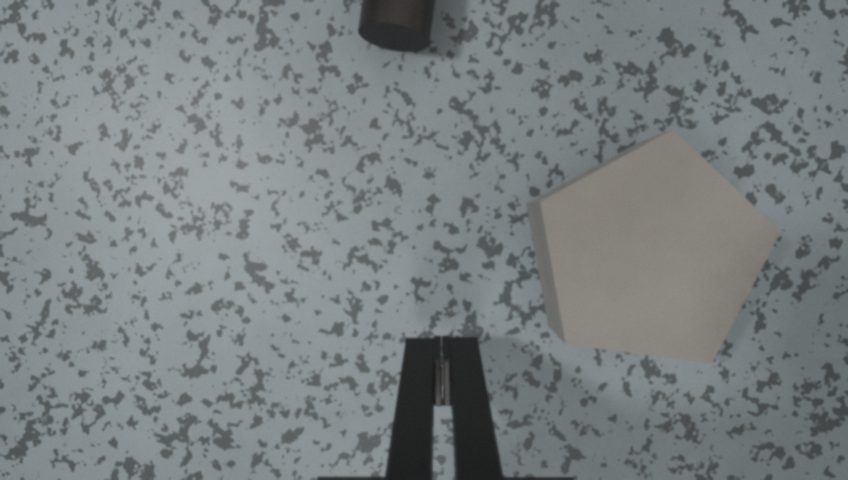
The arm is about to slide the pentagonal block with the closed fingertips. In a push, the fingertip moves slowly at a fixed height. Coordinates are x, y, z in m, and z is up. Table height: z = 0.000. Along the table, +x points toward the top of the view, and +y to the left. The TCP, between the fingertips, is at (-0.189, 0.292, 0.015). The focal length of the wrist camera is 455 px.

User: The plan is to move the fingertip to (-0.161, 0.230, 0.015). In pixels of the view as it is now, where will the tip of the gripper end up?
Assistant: (660, 261)

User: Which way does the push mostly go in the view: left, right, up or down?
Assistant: right

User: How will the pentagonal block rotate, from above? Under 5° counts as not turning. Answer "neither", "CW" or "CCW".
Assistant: CCW
